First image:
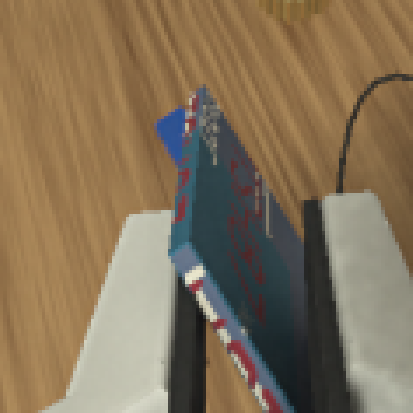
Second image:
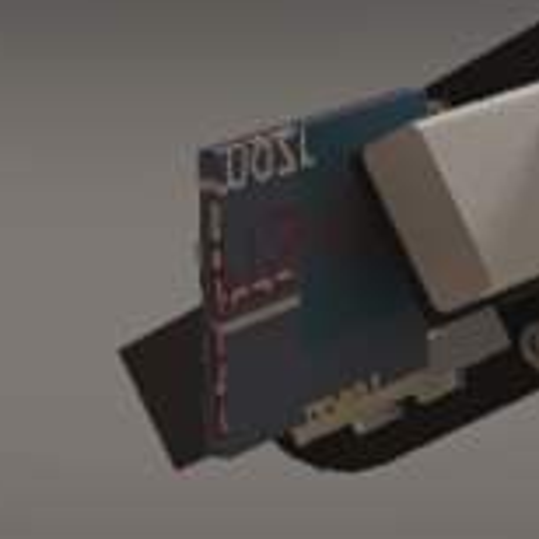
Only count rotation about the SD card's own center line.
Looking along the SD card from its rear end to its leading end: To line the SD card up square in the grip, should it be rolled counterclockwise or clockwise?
Clockwise
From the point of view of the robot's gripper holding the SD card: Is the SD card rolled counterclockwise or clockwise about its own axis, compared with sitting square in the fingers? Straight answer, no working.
Counterclockwise
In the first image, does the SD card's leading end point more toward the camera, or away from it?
Away
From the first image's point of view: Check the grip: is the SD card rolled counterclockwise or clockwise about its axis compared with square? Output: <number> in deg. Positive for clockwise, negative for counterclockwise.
-29.8
